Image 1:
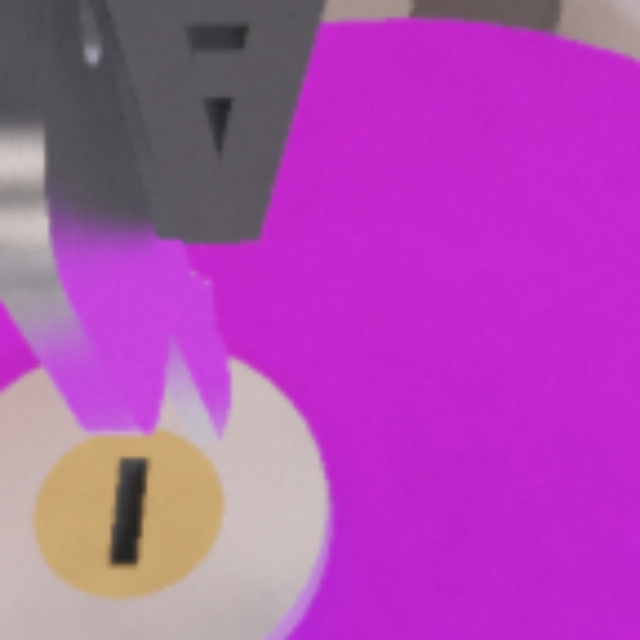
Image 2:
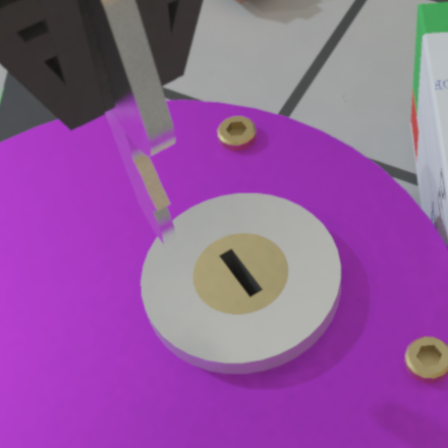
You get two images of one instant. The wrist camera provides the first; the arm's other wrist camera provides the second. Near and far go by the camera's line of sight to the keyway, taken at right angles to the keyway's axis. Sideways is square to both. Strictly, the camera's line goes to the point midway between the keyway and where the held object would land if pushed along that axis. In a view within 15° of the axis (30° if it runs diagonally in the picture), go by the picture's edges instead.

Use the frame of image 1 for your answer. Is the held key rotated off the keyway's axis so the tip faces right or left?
Right
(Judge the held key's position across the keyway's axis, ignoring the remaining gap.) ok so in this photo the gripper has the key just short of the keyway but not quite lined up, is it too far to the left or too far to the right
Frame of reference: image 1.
too far to the right
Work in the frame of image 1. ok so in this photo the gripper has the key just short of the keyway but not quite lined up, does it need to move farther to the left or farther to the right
farther to the left
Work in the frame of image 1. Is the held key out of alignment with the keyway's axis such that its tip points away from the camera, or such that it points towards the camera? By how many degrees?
6° away
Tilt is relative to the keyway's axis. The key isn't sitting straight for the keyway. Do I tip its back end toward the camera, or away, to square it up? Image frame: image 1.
Away
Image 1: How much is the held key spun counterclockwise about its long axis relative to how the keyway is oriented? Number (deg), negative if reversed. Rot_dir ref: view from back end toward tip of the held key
0
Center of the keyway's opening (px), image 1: (128, 511)
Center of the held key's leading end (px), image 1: (216, 397)
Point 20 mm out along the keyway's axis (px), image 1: (73, 389)
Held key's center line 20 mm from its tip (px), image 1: (164, 271)
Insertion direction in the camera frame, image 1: [0.00, 0.45, 0.90]
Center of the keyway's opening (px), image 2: (240, 272)
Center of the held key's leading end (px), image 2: (165, 235)
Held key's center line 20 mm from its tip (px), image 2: (127, 129)
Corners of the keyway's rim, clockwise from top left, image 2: (218, 255), (231, 248), (263, 289), (250, 297)
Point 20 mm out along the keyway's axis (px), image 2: (224, 194)
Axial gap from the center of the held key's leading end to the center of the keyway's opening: 18.4 mm
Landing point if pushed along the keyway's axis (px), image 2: (187, 304)
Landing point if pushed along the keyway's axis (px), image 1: (252, 509)
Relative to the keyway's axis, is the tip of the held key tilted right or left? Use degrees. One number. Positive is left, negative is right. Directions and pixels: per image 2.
-2
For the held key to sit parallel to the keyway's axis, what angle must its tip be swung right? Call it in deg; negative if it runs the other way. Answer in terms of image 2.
-2
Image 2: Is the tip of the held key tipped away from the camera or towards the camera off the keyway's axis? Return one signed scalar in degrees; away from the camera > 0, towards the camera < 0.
-6
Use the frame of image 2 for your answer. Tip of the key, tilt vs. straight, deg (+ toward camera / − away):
6°
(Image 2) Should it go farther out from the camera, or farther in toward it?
Farther out from the camera, 3.2 mm.
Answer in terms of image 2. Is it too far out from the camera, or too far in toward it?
Too far in toward the camera, 3.2 mm.
